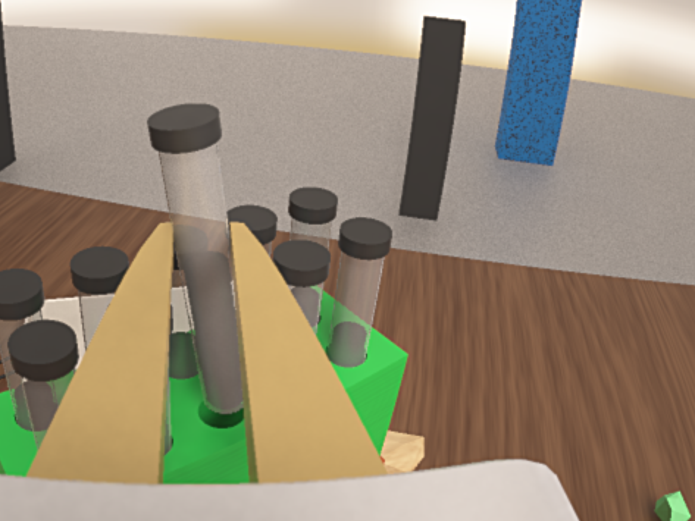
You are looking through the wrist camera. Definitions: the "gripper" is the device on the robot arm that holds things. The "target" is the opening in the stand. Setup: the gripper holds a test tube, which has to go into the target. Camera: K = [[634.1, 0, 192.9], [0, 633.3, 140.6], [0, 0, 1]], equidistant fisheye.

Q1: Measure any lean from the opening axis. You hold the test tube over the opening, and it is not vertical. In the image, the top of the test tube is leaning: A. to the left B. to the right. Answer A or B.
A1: A

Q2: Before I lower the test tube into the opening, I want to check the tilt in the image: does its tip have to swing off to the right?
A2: No

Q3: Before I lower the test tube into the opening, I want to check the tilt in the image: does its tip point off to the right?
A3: Yes

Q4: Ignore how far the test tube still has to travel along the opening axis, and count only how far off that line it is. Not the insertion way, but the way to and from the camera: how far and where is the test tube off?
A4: 2.6 mm too close to the camera

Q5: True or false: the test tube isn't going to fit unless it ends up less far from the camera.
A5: False

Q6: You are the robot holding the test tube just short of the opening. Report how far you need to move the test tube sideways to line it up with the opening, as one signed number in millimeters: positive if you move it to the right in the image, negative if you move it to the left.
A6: -1.4 mm

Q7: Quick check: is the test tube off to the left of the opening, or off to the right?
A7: It's off to the right.
